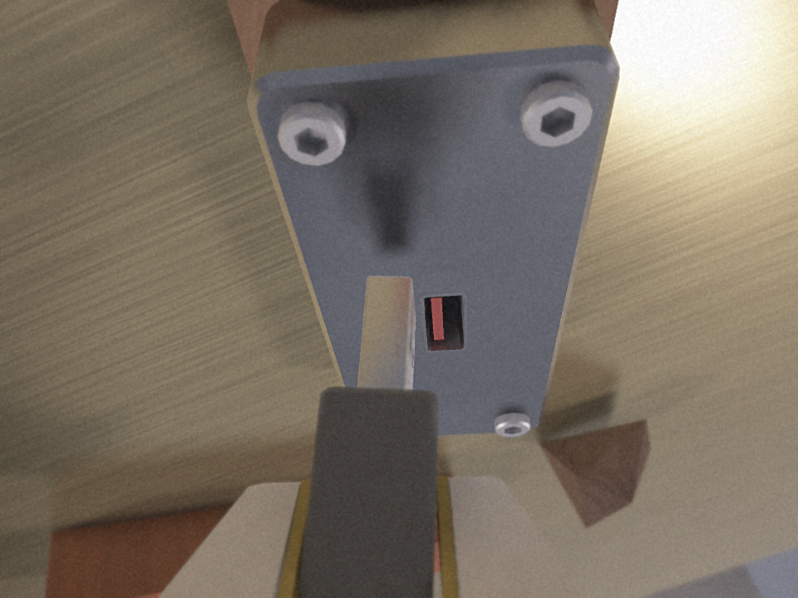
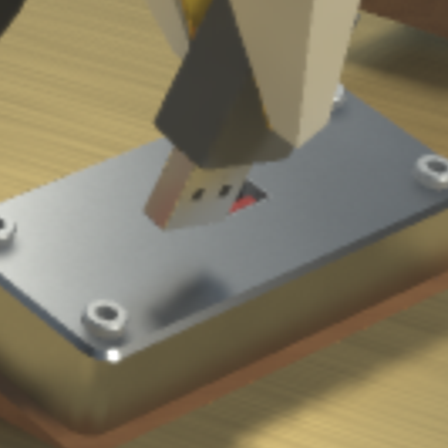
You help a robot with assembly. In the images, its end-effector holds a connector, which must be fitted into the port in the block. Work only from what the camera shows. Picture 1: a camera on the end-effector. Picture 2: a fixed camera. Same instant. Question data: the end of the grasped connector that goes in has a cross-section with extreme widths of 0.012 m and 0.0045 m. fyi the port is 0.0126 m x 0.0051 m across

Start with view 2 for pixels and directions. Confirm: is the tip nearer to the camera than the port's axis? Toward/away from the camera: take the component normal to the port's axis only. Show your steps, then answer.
View 2: tip at (182, 217), port at (224, 200)
View 1: tip at (393, 299), port at (444, 324)
Let g be the gap along the axis, d the offset away from view 2's camera, and s the offset to the right in view 2
s ≈ -4.9 mm
In view 2 it looks -3.3 mm out along the axis: 0.82 g + 0.57 d = -3.3
In view 1 it looks -5.3 mm across the axis (right is positive): 0.61 d - 0.79 s = -5.3
Solving: g = 6.4 mm, d = -15.0 mm
=> Yes

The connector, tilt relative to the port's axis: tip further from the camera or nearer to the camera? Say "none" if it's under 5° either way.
Nearer

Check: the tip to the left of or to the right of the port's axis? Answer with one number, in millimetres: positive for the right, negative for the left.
-4.9

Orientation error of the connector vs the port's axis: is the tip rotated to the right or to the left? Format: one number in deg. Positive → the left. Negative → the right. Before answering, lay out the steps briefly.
Tip at (182, 217)
20 mm back along its center line: (245, 92)
If it were straight, that would be at (211, 91)
The difference has a component of 33.3 px to the right
At about 7.93 px/mm, that's 33.3 / 7.93 = 4.2 mm
Its back end leans asin(4.2 / 20) = 12° that way, so its tip points to the left
=> 12

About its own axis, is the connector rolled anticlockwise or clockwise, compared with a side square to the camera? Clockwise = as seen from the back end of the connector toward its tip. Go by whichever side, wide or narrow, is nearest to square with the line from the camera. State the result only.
Clockwise

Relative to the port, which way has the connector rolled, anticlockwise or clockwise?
Clockwise
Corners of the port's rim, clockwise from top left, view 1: (422, 297), (464, 294), (464, 348), (427, 350)
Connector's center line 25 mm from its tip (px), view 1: (377, 551)
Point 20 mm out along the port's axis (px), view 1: (455, 471)
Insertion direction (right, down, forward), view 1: [-0.01, -0.80, 0.60]
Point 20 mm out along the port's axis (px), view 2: (253, 78)
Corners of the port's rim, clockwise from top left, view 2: (178, 205), (244, 177), (270, 196), (204, 225)
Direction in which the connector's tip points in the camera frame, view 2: [-0.38, 0.80, 0.47]
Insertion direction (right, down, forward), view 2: [-0.16, 0.80, 0.58]
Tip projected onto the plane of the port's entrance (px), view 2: (173, 256)
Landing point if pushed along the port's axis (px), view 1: (392, 253)

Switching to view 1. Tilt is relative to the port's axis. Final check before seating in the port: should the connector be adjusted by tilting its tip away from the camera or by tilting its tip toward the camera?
It should be adjusted by tilting its tip 13° away from the camera.

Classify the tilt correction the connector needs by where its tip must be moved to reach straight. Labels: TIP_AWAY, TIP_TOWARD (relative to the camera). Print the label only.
TIP_AWAY
